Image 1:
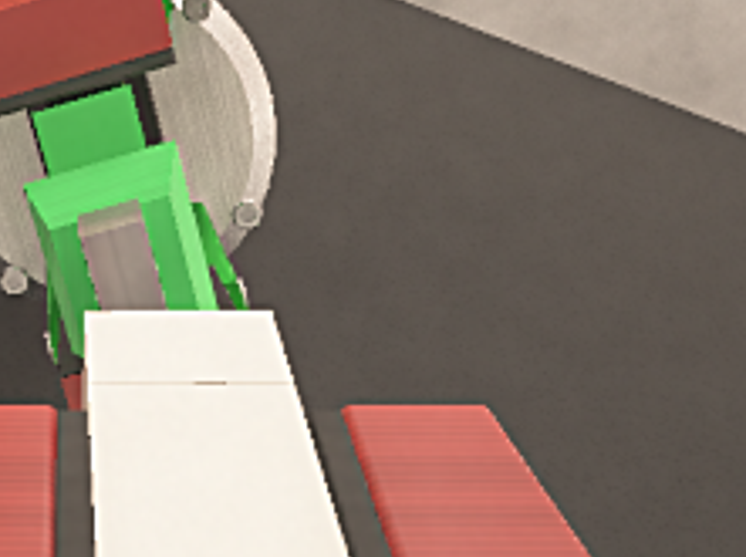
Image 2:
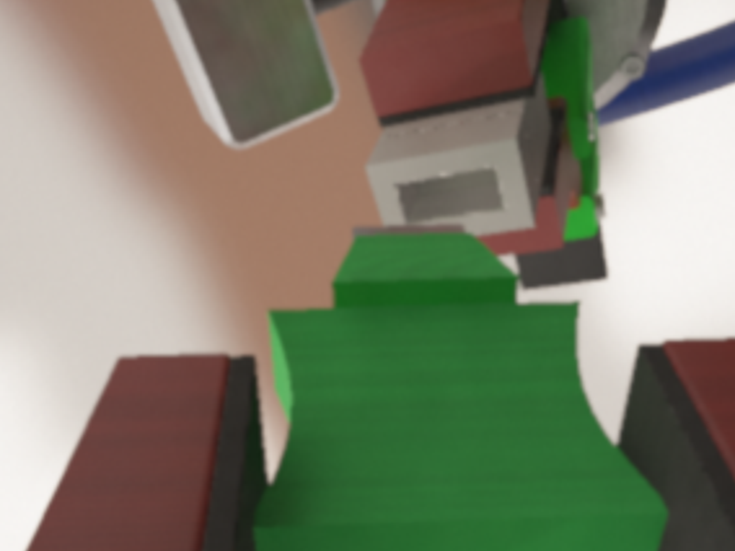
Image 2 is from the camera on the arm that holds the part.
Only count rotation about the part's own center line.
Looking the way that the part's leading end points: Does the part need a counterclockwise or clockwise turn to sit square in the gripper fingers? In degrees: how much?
0 degrees

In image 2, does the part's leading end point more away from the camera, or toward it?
Away
